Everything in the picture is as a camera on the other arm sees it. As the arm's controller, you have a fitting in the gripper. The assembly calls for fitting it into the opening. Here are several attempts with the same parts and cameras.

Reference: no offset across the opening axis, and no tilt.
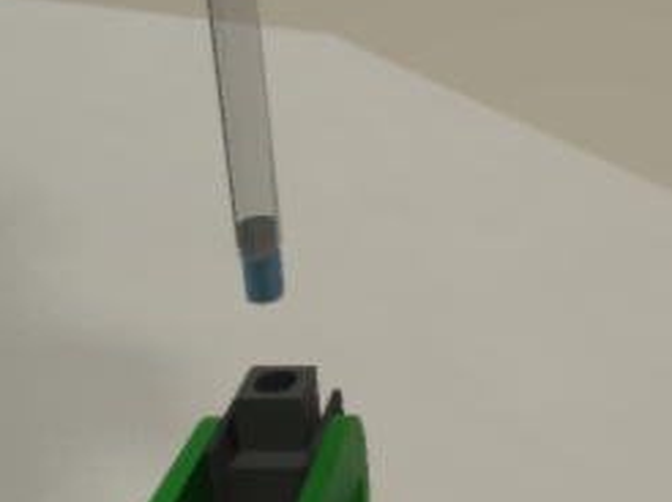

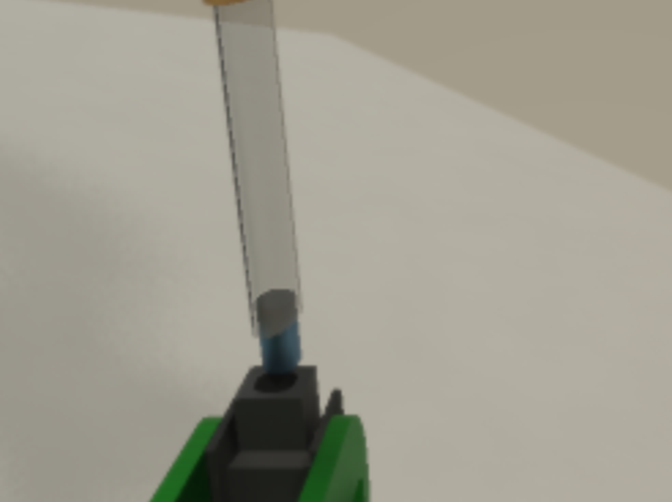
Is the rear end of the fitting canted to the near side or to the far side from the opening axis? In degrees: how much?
4 degrees to the near side

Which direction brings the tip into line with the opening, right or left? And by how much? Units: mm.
1 mm left

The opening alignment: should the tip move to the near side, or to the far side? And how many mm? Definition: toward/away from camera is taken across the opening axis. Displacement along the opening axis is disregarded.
5 mm to the near side

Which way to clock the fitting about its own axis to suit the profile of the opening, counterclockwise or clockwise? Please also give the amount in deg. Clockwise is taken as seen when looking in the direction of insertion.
11 degrees counterclockwise

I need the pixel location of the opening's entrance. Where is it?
x=275, y=381

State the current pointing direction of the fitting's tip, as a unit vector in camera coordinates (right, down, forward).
[-0.01, 0.89, 0.46]

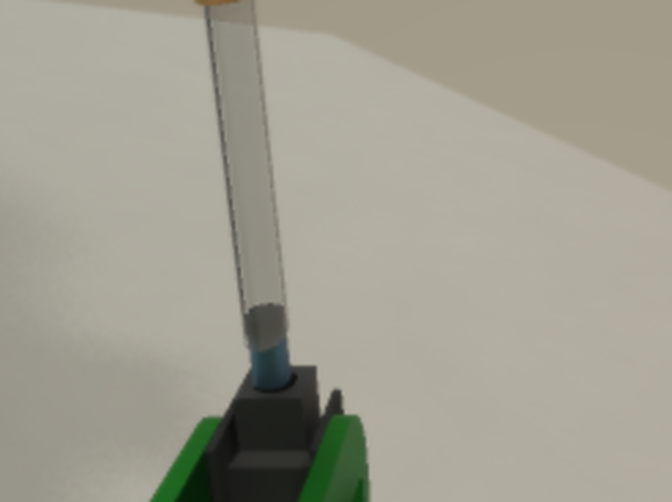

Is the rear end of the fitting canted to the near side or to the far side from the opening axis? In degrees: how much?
0 degrees

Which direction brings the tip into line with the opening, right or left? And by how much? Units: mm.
0 mm

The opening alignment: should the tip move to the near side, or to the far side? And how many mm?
0 mm

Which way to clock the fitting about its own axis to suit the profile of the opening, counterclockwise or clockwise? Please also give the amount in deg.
1 degree counterclockwise

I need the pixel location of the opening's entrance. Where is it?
x=275, y=381

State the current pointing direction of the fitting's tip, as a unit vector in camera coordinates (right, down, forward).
[0.01, 0.91, 0.41]

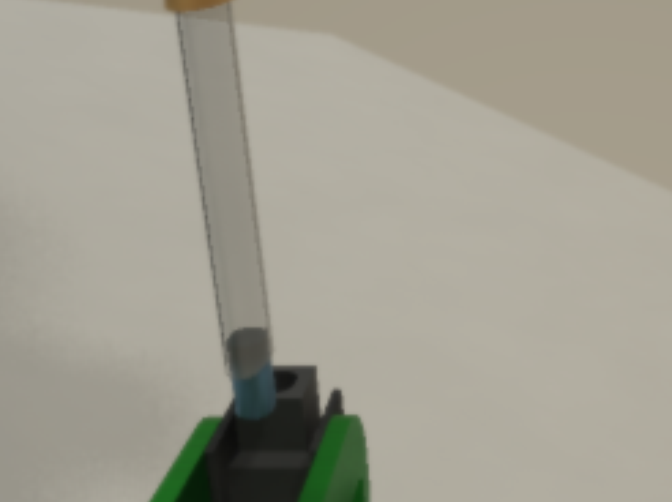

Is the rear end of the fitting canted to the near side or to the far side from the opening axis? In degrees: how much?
0 degrees

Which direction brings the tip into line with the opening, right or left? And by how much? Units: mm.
3 mm right

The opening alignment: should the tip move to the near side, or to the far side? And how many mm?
10 mm to the far side

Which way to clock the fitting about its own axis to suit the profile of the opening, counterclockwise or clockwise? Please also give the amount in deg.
2 degrees counterclockwise

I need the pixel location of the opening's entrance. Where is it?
x=275, y=381

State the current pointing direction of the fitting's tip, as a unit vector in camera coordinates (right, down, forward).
[0.02, 0.91, 0.41]

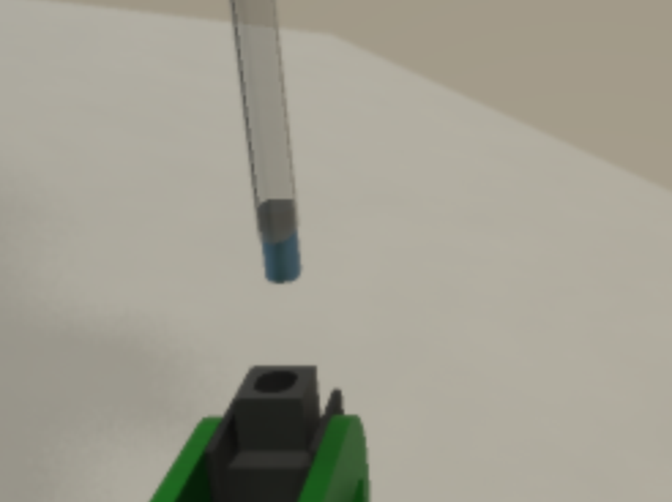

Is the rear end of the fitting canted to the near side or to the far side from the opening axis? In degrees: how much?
1 degree to the near side

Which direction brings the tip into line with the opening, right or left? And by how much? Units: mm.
3 mm left

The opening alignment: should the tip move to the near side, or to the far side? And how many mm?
8 mm to the near side

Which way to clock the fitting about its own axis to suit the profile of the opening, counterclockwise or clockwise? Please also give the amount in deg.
3 degrees clockwise

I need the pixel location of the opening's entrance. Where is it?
x=275, y=381

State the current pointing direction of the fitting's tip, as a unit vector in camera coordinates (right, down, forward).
[0.01, 0.90, 0.43]

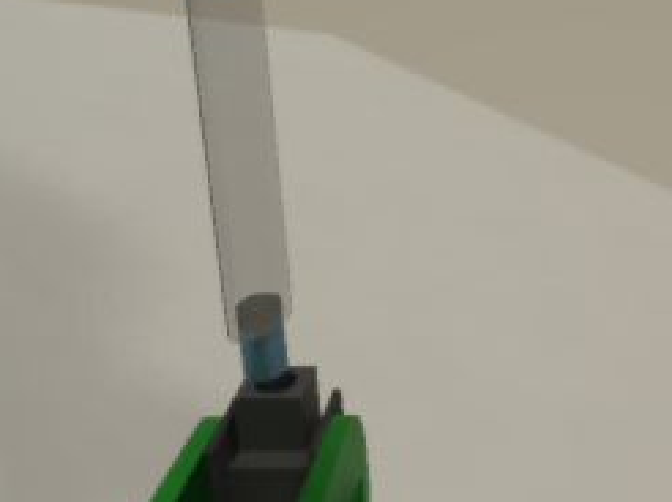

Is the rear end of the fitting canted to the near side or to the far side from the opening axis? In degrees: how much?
2 degrees to the near side

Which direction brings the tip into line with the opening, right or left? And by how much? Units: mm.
1 mm right

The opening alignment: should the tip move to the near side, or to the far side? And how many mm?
4 mm to the far side

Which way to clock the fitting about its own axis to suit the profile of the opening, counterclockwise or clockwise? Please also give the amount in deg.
21 degrees counterclockwise

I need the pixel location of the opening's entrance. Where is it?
x=275, y=381

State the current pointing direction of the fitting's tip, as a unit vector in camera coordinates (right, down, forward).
[0.00, 0.90, 0.43]

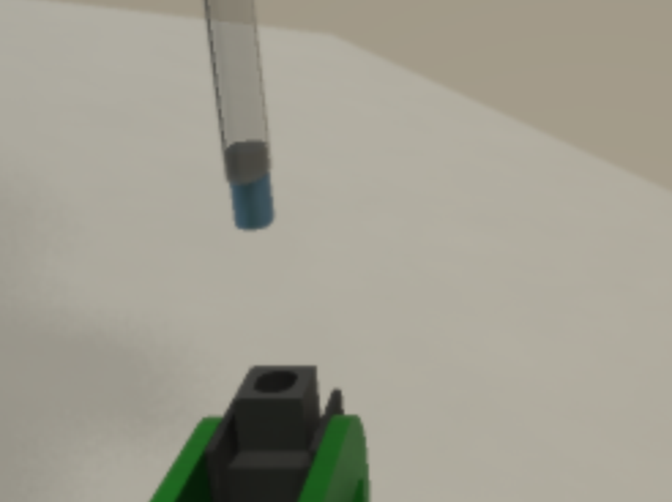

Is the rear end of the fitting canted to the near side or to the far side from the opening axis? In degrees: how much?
0 degrees

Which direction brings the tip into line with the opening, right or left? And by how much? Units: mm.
0 mm

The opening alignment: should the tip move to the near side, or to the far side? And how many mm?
0 mm

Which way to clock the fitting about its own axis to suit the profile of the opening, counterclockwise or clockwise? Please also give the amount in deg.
0 degrees

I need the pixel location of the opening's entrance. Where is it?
x=275, y=381

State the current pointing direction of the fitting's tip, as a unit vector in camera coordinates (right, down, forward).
[0.01, 0.91, 0.41]

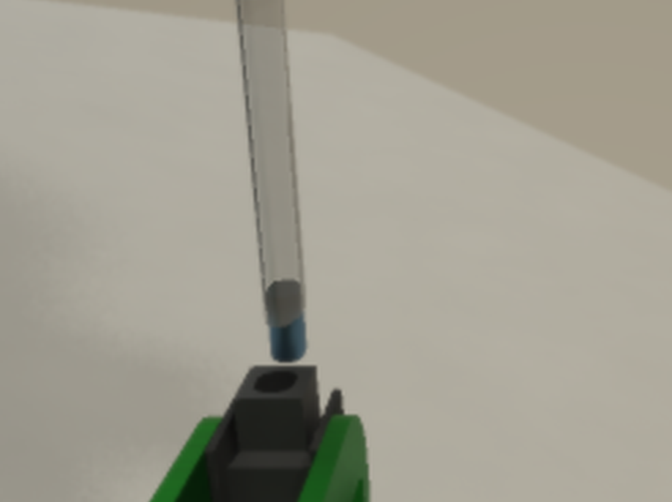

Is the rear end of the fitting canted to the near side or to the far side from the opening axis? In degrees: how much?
2 degrees to the near side

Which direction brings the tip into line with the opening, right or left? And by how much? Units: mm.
2 mm left

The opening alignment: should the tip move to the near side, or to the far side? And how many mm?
9 mm to the near side

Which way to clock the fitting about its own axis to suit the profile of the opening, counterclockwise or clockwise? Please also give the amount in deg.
1 degree counterclockwise

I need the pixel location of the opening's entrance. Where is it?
x=275, y=381

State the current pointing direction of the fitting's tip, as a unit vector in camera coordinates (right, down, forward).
[-0.02, 0.90, 0.43]
